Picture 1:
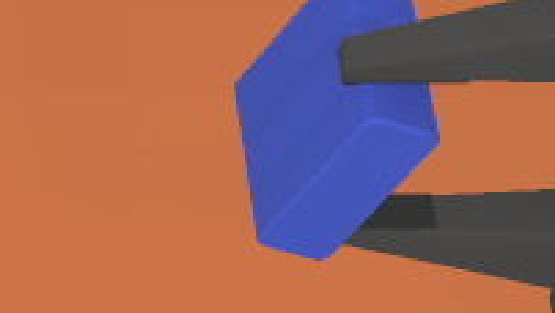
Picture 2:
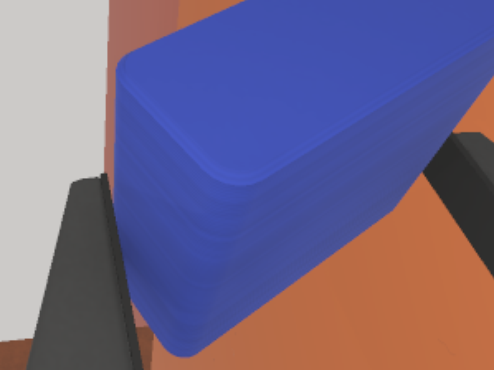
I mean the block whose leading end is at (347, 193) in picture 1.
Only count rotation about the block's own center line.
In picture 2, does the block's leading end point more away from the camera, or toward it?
away
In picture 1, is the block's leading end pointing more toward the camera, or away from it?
toward
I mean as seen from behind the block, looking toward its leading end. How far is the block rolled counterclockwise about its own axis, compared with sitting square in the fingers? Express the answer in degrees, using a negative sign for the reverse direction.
25
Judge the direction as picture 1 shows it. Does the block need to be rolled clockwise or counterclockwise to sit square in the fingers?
counterclockwise
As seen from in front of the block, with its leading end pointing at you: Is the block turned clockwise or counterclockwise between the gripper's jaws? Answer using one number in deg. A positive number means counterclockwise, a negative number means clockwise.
-25
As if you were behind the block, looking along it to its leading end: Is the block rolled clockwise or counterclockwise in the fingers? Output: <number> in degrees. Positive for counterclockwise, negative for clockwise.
25
